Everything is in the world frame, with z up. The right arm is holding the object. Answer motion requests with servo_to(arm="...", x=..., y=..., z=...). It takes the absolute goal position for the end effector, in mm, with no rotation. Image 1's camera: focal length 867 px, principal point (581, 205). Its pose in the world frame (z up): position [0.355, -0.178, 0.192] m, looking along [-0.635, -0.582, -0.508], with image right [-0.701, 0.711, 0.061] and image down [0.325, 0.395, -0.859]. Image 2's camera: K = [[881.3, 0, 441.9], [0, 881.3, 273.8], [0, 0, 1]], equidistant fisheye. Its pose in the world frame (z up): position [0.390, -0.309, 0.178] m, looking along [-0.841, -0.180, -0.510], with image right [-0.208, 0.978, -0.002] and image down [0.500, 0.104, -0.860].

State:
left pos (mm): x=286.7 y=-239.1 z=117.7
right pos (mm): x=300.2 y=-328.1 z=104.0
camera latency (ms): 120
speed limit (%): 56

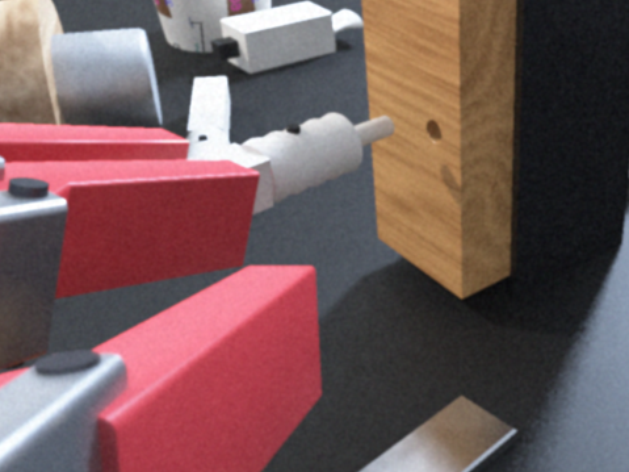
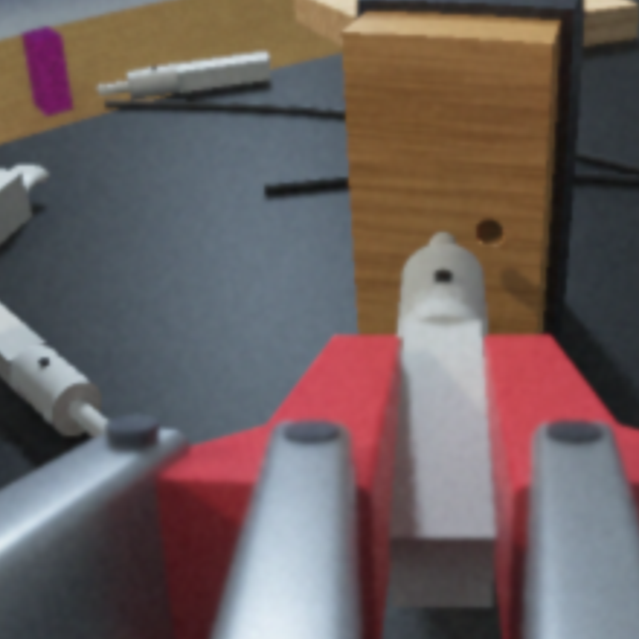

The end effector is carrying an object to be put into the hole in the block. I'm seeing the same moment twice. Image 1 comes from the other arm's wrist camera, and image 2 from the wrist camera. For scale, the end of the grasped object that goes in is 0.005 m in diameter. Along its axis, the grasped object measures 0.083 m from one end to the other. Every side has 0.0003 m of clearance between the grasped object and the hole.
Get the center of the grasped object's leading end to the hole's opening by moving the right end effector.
servo_to(arm="right", x=292.1, y=-320.7, z=102.9)

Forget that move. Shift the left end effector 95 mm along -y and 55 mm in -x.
servo_to(arm="left", x=231.7, y=-334.1, z=117.7)
